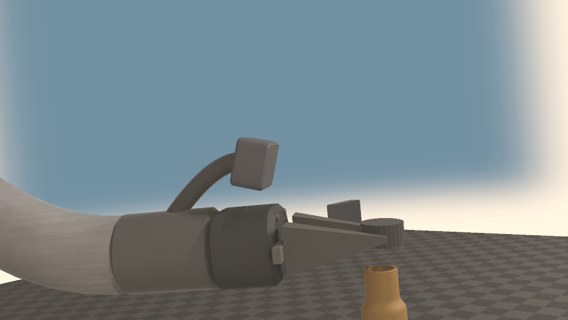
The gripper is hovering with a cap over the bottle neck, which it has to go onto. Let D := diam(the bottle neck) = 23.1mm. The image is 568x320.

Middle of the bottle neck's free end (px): (380, 268)
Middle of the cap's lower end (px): (382, 244)
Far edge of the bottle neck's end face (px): (379, 264)
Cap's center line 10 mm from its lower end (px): (382, 230)
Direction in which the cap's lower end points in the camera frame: [0.06, 1.00, 0.07]
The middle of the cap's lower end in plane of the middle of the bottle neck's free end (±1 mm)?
No
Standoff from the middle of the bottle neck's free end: 14.6 mm
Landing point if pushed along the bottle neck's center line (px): (384, 264)
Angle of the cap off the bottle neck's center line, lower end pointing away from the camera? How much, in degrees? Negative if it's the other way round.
2
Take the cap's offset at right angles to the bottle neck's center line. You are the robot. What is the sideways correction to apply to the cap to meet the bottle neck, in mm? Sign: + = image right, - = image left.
-3.3 mm
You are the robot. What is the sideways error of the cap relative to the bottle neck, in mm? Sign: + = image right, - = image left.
+3.3 mm
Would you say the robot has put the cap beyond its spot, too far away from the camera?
Yes
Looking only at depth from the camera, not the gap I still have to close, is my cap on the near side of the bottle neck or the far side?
It's on the far side.
